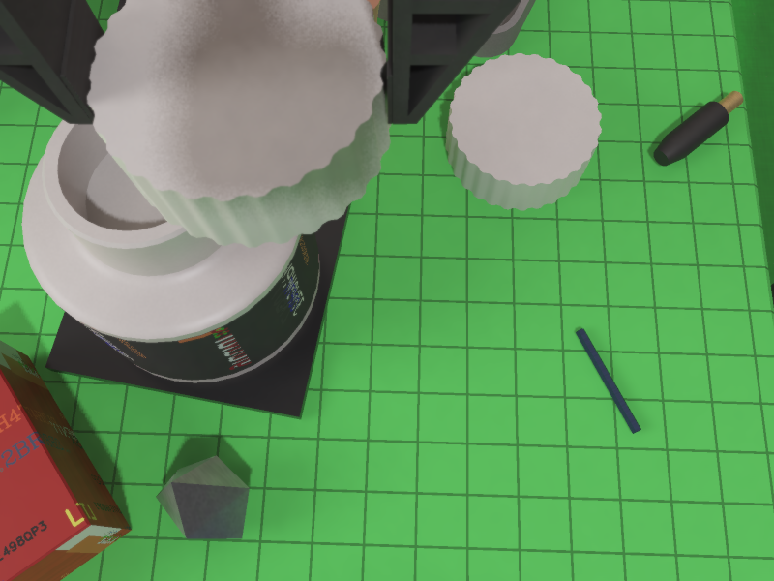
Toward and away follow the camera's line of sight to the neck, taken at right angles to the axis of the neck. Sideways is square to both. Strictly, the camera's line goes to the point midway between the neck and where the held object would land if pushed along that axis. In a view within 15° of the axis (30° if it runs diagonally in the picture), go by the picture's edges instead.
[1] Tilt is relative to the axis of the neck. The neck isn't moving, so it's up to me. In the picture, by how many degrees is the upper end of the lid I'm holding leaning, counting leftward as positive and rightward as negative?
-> 3°
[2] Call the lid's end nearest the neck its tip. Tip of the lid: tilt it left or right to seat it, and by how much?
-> Left by 3°
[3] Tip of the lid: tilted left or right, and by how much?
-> Right by 3°
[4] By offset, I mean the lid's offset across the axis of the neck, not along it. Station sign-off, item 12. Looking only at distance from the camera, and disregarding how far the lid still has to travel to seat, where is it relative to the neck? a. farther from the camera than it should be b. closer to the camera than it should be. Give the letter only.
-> b
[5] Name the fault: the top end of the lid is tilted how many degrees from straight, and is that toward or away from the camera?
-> 2 degrees away from the camera
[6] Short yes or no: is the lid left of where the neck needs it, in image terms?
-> No
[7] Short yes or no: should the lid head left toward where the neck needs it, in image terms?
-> Yes
